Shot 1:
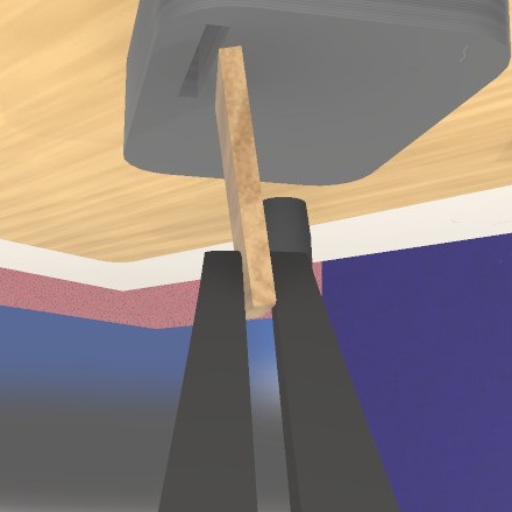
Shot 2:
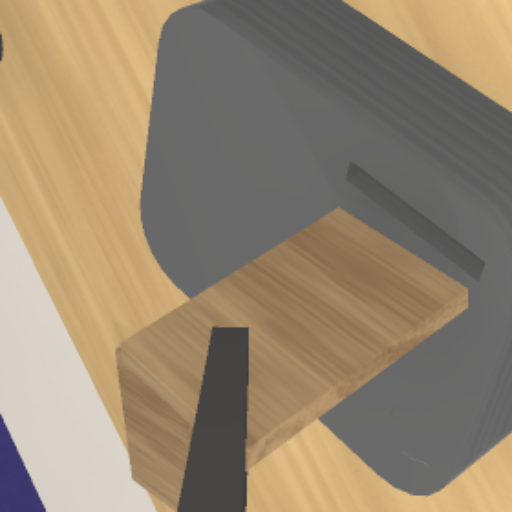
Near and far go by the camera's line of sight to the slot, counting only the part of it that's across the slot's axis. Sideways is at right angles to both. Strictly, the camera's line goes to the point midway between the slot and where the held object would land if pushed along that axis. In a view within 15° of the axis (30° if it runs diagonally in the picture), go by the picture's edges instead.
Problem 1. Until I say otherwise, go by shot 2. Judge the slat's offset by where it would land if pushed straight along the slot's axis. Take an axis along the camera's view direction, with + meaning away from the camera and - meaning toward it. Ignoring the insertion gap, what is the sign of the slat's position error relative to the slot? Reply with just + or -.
+

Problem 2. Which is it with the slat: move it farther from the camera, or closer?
Move it closer to the camera, 2.6 mm.

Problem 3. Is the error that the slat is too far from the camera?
Yes

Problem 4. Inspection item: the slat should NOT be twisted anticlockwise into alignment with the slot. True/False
True

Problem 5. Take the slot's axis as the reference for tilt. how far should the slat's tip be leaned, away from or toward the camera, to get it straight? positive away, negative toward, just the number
+9°

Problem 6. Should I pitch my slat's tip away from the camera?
Yes.

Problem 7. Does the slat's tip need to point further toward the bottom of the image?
Yes

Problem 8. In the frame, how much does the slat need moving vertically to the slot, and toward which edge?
3.6 mm, toward the top edge

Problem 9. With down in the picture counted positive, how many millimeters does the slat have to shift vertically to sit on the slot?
-3.6 mm

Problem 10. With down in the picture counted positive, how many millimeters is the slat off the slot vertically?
3.6 mm
